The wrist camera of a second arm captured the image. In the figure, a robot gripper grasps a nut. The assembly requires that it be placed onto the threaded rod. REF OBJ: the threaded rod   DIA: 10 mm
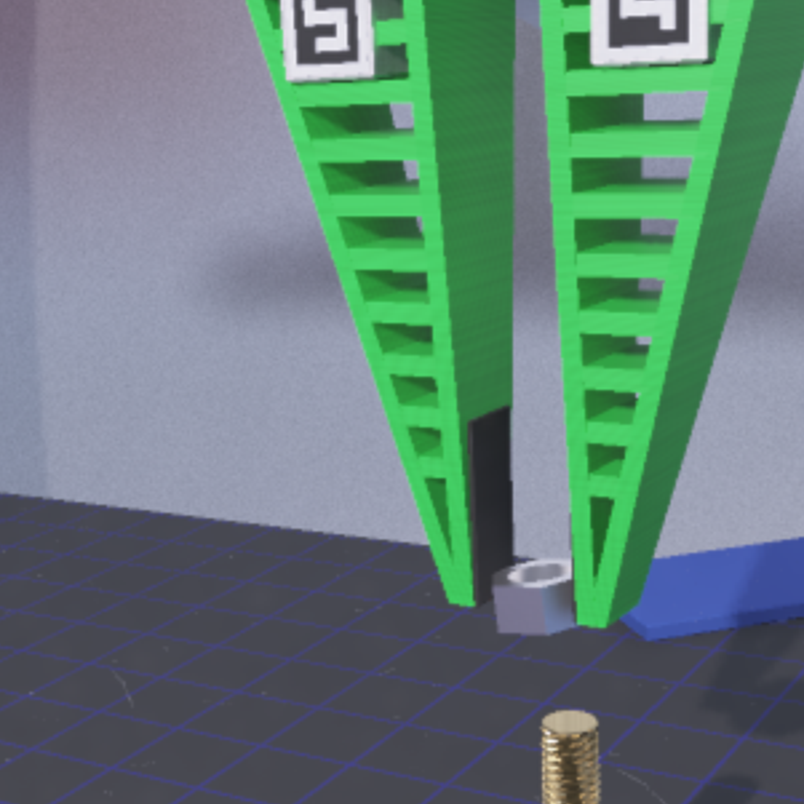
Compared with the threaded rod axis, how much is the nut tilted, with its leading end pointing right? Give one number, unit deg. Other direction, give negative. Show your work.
Leading end at [546, 620]
10 mm back along its center line: [538, 564]
If it were straight, that would be at [544, 565]
The difference has a component of 6.1 px left
At about 5.97 px/mm, that's 6.1 / 5.97 = 1.0 mm
Its tail end leans asin(1.0 / 10) = 6° that way, so its leading end points right
=> 6
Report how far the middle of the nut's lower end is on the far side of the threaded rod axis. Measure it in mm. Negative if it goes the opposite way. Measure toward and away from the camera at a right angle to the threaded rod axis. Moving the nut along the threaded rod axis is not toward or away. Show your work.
Leading end at [546, 620], threaded rod at [569, 721]
Gap along the axis ≈ 18.3 mm
Pushed straight on, it lands at [548, 719]
Its miss has a component of 1.6 px farther from the camera
Scale that way ≈ 2.32 px/mm
Offset = 1.6 / 2.32 = 0.7 mm
=> 0.7
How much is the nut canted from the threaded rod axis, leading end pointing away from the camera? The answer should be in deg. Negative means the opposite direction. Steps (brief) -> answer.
If it were straight, the nut would be seen about 70° from end-on
It's seen about 73° from end-on
Its tail end leans 73 - 70 = 3° farther from the camera, so its leading end points closer to the camera
=> -3
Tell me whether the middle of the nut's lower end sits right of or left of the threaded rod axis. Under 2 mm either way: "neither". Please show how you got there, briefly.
Leading end at [546, 620], threaded rod at [569, 721]
Gap along the axis ≈ 18.3 mm
Pushed straight on, it lands at [548, 719]
Its miss has a component of 20.9 px left
Scale that way ≈ 5.81 px/mm
Offset = 20.9 / 5.81 = 3.6 mm
=> Left
